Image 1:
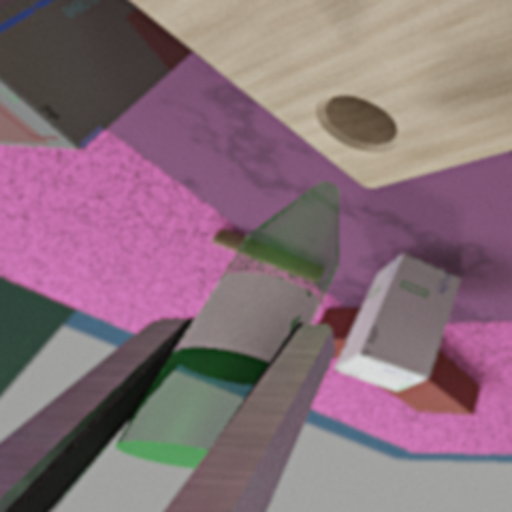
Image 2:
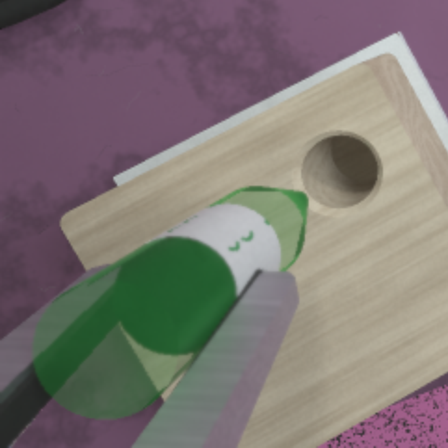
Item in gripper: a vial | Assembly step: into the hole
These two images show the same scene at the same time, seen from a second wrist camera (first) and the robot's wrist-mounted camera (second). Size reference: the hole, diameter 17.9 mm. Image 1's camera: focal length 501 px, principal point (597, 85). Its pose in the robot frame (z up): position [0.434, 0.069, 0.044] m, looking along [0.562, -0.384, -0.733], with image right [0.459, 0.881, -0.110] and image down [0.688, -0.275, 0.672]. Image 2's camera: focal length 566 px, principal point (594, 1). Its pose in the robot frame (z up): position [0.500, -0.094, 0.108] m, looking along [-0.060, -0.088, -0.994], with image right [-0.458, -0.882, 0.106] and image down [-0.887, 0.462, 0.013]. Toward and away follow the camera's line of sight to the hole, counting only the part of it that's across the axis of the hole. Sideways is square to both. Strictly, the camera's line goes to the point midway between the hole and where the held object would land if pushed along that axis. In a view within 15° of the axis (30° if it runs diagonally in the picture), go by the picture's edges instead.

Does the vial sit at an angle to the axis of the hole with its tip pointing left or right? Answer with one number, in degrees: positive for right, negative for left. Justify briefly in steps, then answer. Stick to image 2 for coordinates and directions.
Tip at (298, 201)
30 mm back along its center line: (203, 273)
If it were straight, that would be at (217, 271)
The difference has a component of 13.6 px left
At about 6.93 px/mm, that's 13.6 / 6.93 = 2.0 mm
Its rear end leans asin(2.0 / 30) = 4° that way, so its tip points right
Answer: 4
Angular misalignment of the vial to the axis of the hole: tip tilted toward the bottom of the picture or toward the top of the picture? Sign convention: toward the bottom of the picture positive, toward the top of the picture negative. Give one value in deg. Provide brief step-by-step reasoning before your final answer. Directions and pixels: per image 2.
Tip at (298, 201)
30 mm back along its center line: (203, 273)
If it were straight, that would be at (217, 271)
The difference has a component of 1.9 px toward the bottom of the picture
At about 6.45 px/mm, that's 1.9 / 6.45 = 0.3 mm
Its rear end leans asin(0.3 / 30) = 1° that way, so its tip points toward the top of the picture
Answer: -1
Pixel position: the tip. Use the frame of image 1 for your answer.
(328, 187)
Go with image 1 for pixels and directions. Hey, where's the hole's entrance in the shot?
(358, 125)
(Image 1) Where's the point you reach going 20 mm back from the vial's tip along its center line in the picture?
(281, 274)
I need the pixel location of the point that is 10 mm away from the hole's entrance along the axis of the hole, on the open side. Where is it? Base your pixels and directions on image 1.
(338, 156)
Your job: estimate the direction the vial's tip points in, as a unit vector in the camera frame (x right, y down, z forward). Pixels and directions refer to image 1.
[0.04, -0.67, 0.74]
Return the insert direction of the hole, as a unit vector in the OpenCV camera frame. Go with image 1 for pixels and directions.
[0.11, -0.67, 0.73]
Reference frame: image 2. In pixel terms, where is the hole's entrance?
(337, 173)
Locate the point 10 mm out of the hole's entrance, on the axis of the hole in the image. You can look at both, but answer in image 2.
(322, 188)
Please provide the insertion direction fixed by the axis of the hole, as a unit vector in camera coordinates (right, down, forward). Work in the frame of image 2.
[-0.11, -0.01, 0.99]
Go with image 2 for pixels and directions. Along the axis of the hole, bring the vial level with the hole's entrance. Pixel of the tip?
(329, 173)
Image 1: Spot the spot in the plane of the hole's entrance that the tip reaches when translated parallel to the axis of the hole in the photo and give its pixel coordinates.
(366, 126)
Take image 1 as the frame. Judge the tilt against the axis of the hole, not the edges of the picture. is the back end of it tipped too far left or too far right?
right
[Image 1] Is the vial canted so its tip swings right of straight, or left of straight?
Left
